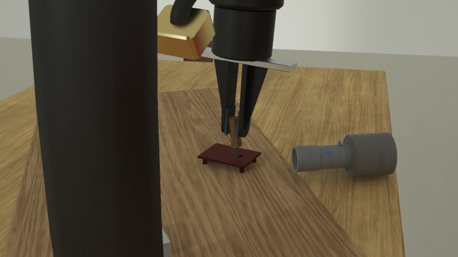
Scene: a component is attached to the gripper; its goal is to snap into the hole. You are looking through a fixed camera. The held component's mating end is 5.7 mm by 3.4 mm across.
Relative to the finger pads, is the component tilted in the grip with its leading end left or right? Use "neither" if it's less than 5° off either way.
Right
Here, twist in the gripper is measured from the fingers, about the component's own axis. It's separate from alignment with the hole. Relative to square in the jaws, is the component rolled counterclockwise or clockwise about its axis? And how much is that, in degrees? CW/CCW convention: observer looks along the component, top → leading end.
Can't tell exactly from this view: somewhere between 67.0° clockwise and 18.0° counterclockwise. A closer look or another angle would help.
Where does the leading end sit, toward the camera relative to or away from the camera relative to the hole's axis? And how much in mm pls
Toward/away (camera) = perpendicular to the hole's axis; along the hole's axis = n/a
Can't tell exactly from this view: probably between 11.0 mm toward and 1.0 mm away. I'd look again from closer, or from another side.
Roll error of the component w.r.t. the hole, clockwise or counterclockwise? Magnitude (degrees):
Can't tell exactly from this view: somewhere between 37.0° clockwise and 48.0° counterclockwise. I'd look again from closer, or from another side.
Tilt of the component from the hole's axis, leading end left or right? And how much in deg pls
Right, 5.4°
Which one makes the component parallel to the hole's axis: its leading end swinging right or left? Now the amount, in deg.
Left, 5.4°
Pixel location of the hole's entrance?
(240, 156)
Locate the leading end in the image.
(237, 153)
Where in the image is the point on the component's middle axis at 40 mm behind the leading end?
(233, 119)
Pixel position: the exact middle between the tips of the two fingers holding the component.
(234, 134)
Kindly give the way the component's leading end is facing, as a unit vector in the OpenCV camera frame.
[0.11, 0.91, 0.41]
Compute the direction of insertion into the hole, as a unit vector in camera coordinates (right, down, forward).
[0.01, 0.93, 0.37]
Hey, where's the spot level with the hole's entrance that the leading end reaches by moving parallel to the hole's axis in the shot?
(237, 157)
